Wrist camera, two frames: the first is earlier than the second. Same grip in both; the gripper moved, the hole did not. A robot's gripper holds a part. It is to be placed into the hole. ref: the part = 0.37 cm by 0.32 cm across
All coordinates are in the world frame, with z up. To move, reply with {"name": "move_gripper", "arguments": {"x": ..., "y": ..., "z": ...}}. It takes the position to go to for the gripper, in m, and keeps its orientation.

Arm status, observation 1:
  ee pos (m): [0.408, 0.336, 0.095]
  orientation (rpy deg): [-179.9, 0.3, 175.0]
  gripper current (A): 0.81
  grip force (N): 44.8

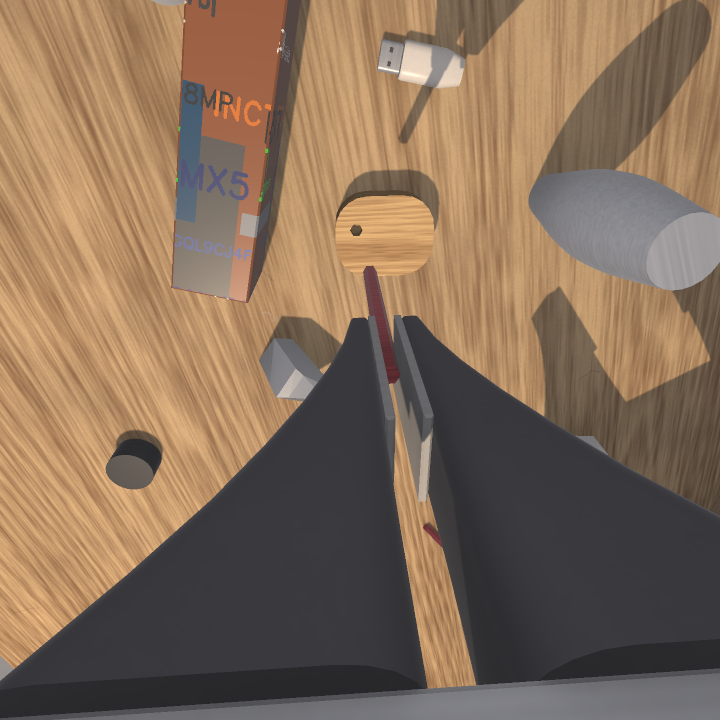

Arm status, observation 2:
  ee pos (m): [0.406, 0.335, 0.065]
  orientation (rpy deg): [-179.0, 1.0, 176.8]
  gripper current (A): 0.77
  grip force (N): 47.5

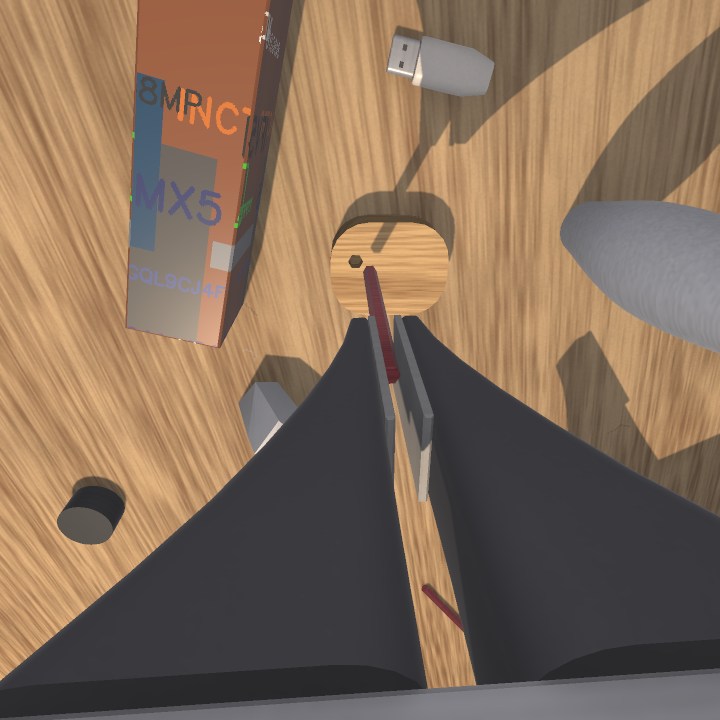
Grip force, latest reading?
47.5 N
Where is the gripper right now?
[0.406, 0.335, 0.065]
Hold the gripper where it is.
{"name": "move_gripper", "arguments": {"x": 0.406, "y": 0.335, "z": 0.065}}
